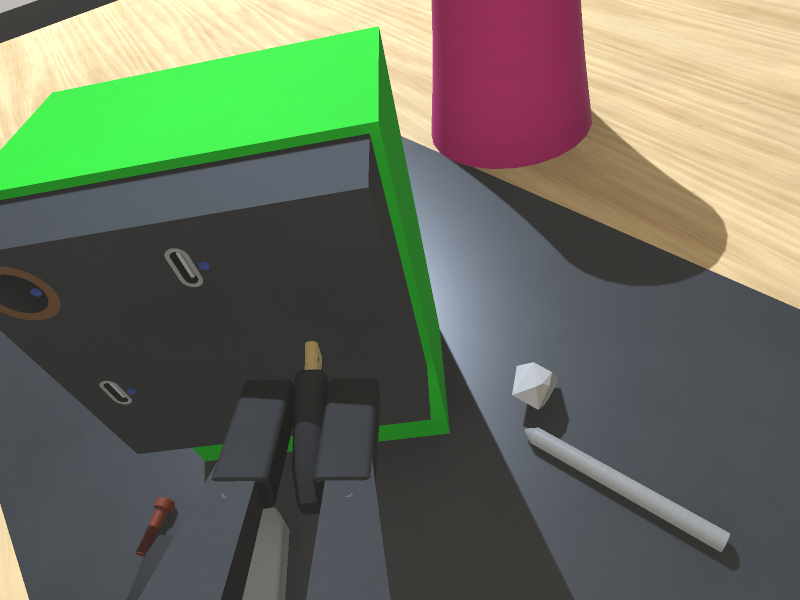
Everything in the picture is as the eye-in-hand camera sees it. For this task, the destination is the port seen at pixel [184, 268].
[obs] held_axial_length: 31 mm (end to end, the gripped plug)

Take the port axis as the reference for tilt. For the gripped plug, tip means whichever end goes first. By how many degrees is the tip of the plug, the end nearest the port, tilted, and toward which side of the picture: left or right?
6° to the left

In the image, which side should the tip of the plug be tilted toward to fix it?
Right

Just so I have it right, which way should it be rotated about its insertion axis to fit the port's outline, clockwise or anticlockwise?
Anticlockwise

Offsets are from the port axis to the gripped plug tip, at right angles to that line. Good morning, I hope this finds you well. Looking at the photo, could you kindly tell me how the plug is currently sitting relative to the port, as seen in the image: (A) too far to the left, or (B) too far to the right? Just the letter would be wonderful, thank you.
B

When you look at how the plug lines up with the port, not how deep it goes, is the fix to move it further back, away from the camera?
No

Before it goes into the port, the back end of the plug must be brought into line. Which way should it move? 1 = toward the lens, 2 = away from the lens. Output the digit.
1
